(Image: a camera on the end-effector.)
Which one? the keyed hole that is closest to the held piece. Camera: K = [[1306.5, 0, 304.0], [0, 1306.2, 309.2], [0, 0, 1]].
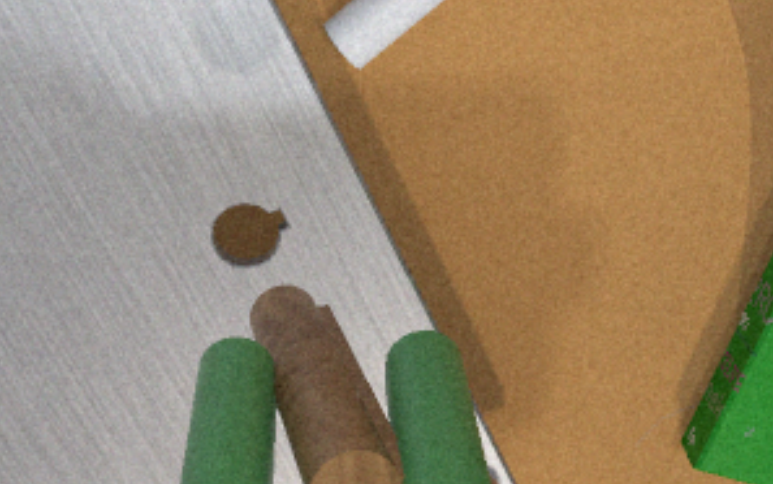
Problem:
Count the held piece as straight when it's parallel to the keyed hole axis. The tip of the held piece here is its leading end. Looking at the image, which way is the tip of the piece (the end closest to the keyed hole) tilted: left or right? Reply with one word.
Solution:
left
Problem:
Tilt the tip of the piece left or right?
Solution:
Right
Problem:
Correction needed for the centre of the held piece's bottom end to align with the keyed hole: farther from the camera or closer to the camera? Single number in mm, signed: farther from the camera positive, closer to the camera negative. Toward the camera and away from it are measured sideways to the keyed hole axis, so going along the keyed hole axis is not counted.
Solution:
-1
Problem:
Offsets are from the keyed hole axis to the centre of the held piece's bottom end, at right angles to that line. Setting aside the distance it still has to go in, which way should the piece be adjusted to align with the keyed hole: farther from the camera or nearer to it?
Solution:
Nearer
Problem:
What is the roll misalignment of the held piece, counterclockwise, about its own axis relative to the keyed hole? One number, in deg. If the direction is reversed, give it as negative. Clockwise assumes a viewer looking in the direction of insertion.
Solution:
-24
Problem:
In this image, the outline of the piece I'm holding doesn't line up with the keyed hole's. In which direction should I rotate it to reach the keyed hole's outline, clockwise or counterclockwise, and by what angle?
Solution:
Counterclockwise, 24°.
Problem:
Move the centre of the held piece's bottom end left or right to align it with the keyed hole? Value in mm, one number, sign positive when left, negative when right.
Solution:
6
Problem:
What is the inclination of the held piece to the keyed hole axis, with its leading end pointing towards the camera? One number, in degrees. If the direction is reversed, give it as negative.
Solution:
-6
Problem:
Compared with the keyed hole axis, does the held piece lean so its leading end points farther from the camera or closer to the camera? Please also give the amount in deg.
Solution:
Farther, 6°
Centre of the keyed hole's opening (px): (245, 236)
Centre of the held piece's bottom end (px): (284, 317)
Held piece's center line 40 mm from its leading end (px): (343, 464)
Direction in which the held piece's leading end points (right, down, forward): [-0.16, -0.34, 0.93]
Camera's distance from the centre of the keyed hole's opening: 18.1 cm
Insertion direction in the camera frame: [0.01, -0.43, 0.90]
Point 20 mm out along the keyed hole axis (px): (237, 296)
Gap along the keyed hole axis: 22 mm
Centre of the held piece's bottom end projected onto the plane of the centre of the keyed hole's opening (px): (287, 249)
